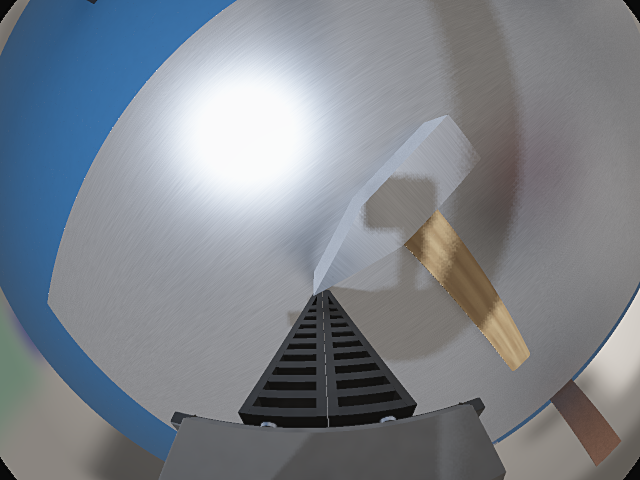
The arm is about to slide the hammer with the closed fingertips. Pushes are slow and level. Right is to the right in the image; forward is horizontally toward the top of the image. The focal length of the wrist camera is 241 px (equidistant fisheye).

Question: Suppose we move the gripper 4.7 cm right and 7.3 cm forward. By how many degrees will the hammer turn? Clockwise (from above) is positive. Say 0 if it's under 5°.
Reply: 28

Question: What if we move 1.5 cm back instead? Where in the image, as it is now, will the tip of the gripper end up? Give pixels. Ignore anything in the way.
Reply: [322, 314]
